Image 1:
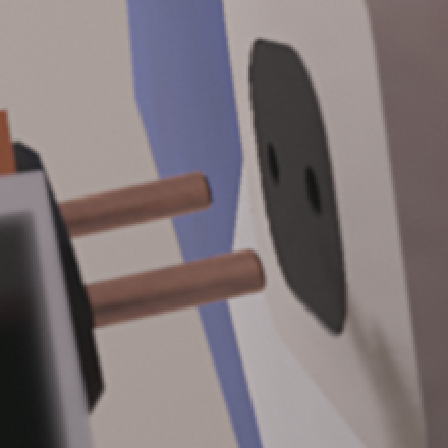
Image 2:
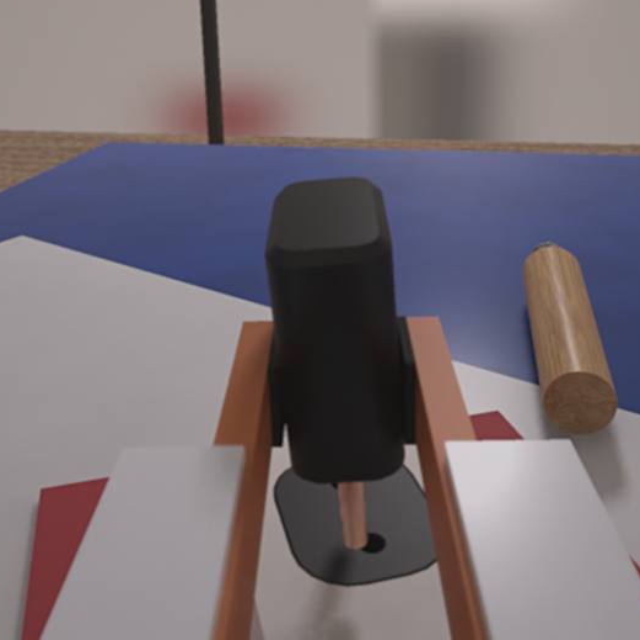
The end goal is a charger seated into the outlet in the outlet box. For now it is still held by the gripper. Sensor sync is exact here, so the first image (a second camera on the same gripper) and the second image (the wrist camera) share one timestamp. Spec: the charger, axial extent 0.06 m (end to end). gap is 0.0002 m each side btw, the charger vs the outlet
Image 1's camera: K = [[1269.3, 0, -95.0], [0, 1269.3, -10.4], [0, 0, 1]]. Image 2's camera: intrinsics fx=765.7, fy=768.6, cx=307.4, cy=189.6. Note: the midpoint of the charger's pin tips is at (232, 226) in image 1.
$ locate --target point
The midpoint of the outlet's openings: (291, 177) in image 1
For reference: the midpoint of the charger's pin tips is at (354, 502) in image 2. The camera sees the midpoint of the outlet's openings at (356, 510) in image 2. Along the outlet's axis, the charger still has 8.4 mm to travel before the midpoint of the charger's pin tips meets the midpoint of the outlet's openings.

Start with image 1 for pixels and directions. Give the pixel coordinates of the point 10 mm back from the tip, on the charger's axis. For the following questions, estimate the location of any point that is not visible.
(139, 246)
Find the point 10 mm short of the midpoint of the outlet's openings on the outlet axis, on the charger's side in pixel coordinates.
(201, 188)
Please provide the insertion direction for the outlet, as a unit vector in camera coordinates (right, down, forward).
[0.99, -0.13, -0.07]
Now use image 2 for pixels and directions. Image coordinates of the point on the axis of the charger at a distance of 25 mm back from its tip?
(343, 390)
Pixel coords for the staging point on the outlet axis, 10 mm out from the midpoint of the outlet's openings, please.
(355, 467)
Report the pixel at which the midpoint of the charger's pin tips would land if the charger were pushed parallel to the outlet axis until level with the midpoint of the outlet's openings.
(354, 539)
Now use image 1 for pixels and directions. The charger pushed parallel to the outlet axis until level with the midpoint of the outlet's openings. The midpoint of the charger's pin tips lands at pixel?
(312, 216)
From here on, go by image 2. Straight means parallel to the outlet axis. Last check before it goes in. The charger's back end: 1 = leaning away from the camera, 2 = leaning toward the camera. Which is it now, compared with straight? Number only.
2
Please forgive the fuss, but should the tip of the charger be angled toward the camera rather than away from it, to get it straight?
Yes
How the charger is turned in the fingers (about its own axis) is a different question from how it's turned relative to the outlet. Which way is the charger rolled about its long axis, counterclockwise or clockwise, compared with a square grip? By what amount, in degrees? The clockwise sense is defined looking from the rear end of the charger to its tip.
0.1° counterclockwise
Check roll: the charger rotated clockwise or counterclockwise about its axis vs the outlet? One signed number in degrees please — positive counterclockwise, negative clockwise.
-15.8
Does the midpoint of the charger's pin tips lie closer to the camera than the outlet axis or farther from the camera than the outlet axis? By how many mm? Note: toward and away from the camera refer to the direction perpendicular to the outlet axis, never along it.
8.4 mm closer
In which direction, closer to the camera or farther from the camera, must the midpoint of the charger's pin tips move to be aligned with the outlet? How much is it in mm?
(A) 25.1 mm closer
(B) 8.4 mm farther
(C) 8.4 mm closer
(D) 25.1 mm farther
B
